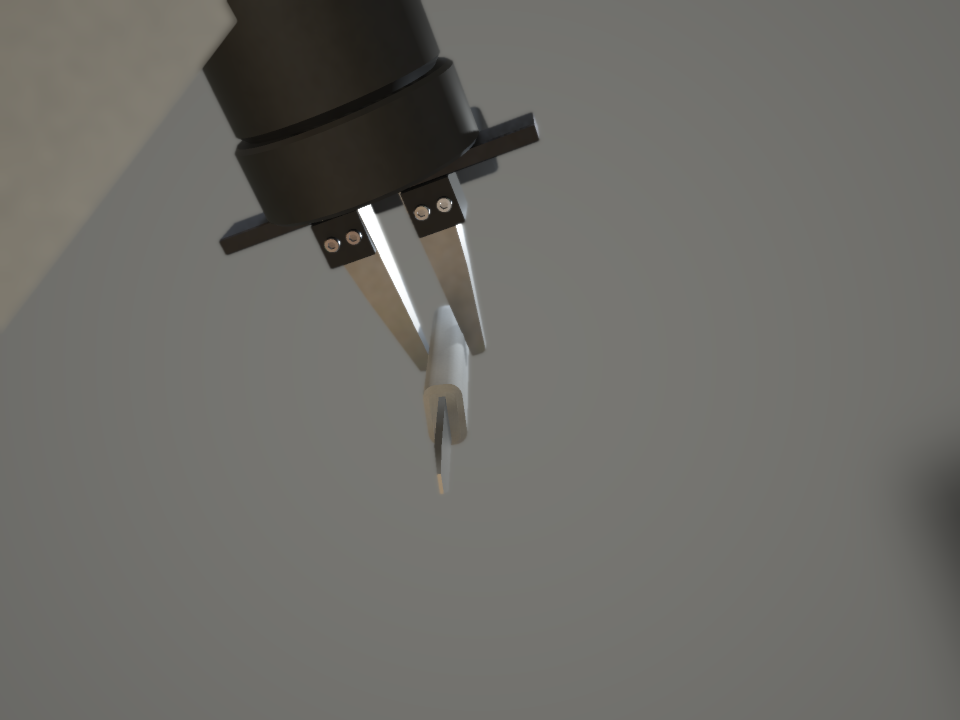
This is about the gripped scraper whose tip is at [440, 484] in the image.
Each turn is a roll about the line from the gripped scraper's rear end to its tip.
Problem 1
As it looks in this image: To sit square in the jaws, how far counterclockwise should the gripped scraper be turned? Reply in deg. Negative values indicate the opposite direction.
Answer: 13.8
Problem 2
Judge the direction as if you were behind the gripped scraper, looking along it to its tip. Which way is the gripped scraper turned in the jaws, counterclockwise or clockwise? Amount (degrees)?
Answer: Counterclockwise, 13.8 degrees
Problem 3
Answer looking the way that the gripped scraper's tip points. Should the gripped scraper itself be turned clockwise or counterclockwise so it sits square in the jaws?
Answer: Clockwise
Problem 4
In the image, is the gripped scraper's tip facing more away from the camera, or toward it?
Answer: Toward
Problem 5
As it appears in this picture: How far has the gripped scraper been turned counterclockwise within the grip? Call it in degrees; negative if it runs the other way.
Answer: -13.8
